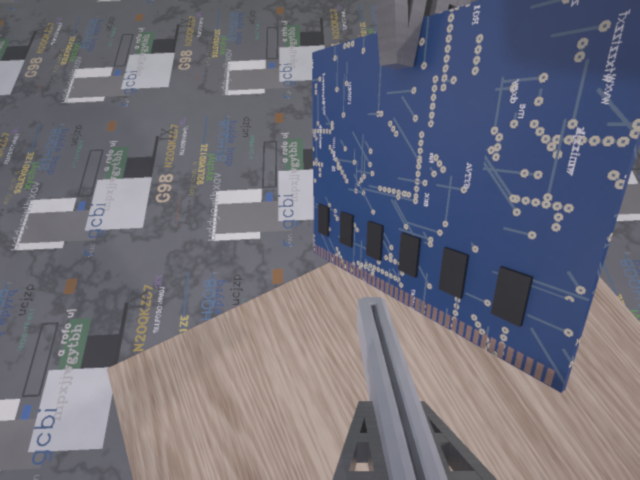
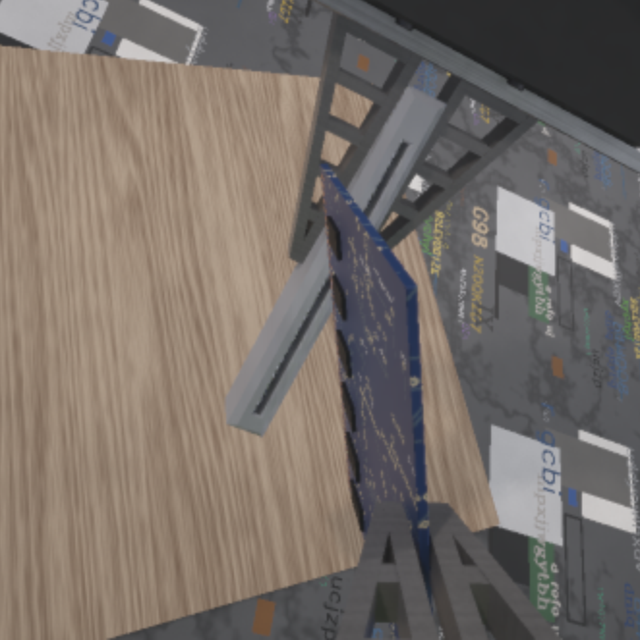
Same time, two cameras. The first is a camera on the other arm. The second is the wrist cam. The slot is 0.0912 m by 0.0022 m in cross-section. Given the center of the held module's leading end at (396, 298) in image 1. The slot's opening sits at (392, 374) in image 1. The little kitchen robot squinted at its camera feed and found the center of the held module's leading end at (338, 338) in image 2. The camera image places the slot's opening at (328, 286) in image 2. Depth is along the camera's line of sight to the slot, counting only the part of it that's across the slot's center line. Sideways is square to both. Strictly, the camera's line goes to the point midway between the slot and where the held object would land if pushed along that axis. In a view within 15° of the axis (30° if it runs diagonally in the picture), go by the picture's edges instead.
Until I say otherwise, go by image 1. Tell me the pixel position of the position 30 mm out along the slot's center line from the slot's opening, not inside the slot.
(400, 286)
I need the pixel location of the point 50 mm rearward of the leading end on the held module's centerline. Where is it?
(411, 115)
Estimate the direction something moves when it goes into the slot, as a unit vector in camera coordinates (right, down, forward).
[0.00, 0.94, 0.35]
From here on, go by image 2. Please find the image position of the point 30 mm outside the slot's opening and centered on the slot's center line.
(349, 336)
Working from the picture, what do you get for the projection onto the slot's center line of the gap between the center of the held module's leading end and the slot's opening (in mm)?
24.5 mm
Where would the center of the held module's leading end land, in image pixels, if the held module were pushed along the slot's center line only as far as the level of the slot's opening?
(322, 297)
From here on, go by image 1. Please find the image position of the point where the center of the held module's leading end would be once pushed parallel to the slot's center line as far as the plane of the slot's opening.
(390, 366)
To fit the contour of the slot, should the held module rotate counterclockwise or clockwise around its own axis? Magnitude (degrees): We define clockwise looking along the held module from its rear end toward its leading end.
clockwise, 33°
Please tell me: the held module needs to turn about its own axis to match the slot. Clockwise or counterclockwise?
clockwise
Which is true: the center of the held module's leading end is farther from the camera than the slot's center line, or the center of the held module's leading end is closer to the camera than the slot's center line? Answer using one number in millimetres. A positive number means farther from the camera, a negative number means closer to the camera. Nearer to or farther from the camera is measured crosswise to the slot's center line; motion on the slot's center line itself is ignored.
+3.6
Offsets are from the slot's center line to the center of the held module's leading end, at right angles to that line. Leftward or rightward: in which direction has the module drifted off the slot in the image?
Leftward
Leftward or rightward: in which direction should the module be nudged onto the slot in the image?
Rightward
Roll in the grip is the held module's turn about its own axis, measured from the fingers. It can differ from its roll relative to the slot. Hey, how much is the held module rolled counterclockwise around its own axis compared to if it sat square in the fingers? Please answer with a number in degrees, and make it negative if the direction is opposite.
+7
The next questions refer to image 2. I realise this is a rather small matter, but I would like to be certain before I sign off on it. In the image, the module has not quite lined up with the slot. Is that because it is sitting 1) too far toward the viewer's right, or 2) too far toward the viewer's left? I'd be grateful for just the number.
2
